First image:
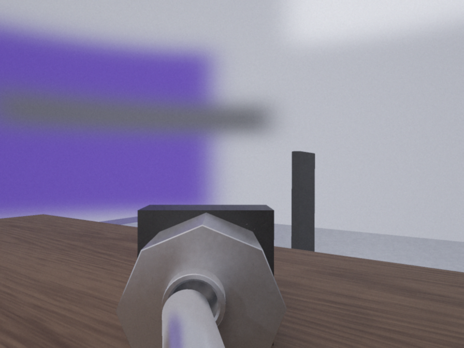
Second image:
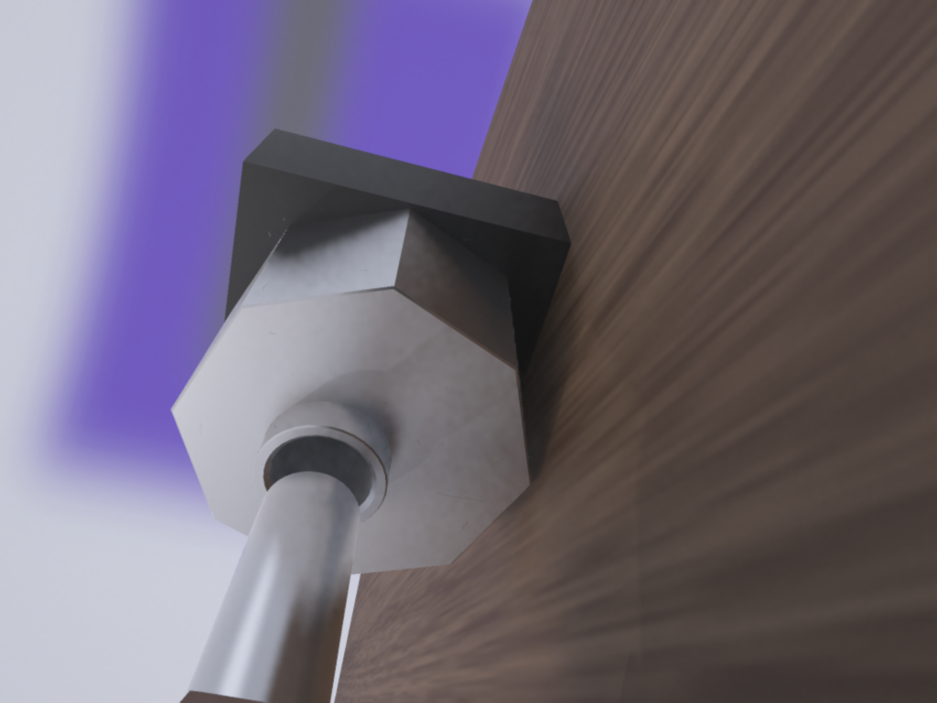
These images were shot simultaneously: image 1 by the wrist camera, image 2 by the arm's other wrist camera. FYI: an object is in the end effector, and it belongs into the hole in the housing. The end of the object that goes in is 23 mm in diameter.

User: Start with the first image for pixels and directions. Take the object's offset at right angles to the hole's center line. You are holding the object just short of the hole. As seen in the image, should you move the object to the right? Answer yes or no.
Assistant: Yes
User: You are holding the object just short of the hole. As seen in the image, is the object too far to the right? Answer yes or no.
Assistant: No
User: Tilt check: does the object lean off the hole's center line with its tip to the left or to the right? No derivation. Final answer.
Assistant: Left
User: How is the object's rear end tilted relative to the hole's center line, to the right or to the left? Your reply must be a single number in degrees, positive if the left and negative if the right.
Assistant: -10
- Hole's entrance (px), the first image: x=193, y=305
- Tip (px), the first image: x=186, y=313
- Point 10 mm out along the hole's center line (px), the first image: x=192, y=314
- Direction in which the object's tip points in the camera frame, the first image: [-0.21, -0.01, 0.98]
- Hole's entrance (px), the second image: x=320, y=481
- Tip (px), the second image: x=310, y=515
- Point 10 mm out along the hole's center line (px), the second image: x=312, y=508
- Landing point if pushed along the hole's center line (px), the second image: x=317, y=489
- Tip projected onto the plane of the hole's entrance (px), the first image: x=188, y=305
